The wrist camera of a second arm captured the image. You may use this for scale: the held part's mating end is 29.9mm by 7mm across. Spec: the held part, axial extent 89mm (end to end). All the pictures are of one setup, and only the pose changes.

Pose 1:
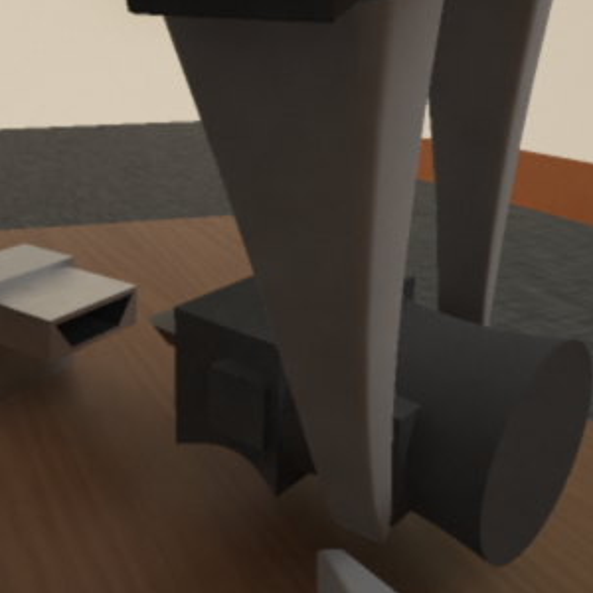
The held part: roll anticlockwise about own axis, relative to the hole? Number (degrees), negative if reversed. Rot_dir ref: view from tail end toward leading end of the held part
3
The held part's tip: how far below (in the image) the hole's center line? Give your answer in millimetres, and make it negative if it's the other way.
-8.4
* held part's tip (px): (179, 314)

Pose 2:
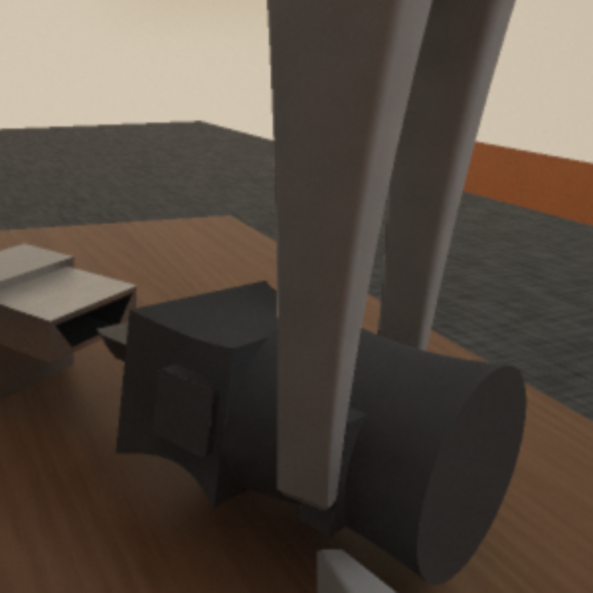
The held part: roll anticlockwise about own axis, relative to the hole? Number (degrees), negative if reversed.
-6
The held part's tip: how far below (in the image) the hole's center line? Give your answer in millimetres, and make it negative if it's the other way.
-0.2
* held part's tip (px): (128, 332)

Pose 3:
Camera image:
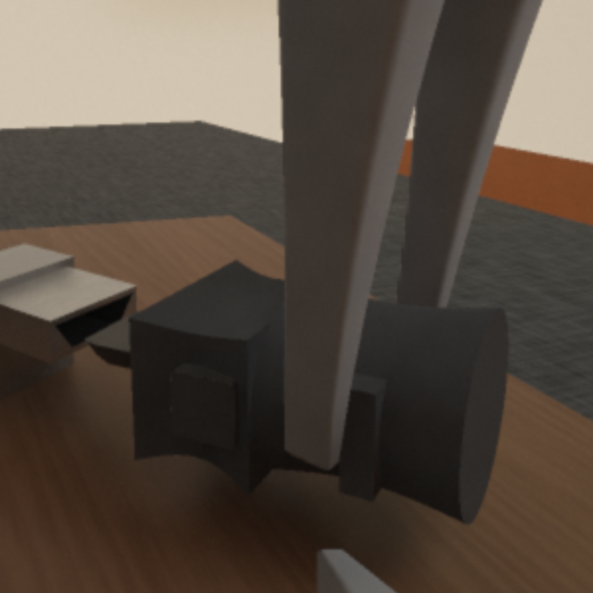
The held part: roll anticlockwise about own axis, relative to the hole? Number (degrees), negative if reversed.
0
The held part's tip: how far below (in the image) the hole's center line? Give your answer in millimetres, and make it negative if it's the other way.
1.8
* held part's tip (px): (112, 334)

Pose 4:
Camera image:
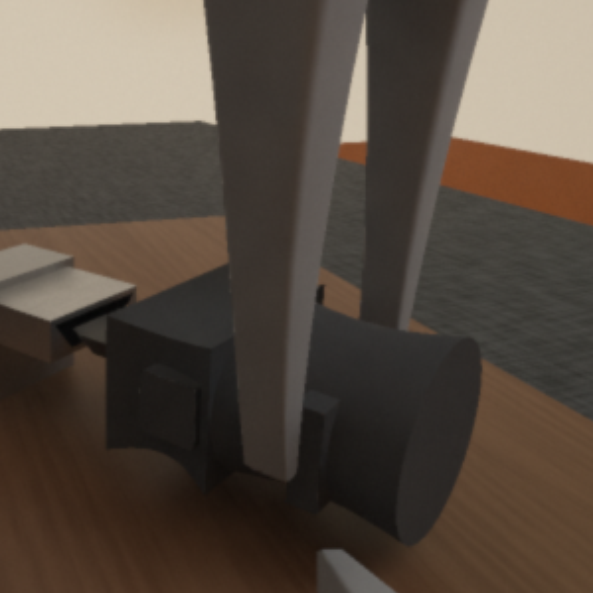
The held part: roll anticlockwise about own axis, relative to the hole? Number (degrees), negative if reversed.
0
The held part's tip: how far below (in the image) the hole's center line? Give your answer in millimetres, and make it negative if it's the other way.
0.3
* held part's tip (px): (102, 325)

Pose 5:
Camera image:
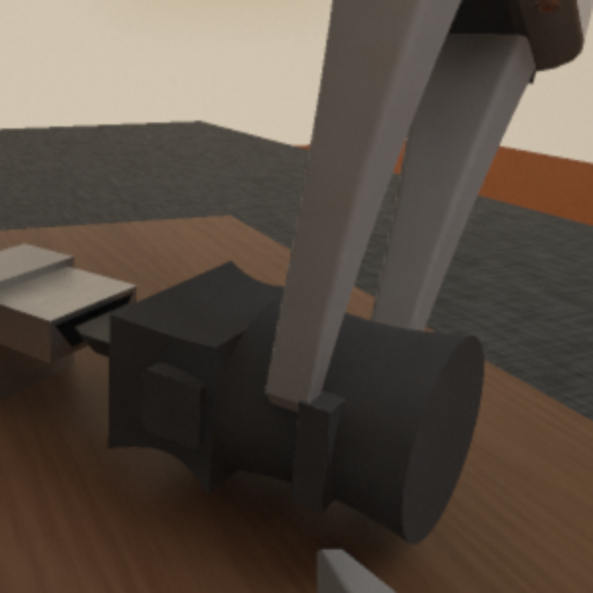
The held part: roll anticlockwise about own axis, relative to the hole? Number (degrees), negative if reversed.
0
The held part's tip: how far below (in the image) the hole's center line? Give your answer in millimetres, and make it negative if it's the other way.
-0.2
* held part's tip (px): (103, 324)
